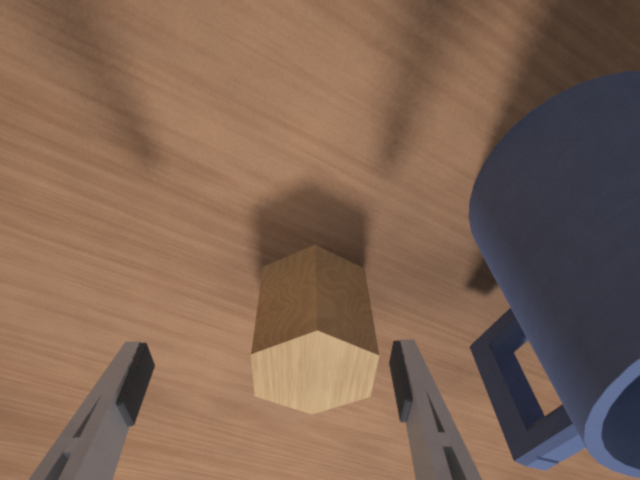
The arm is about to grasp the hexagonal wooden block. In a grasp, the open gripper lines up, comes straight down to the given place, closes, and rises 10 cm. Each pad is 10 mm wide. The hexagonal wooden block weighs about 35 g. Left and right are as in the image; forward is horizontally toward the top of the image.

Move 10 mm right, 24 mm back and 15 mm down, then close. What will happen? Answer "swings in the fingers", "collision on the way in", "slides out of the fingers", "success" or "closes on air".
success

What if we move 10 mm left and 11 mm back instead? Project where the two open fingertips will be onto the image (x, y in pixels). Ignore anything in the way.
(127, 377) and (353, 375)

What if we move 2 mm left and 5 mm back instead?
(147, 363) and (380, 361)
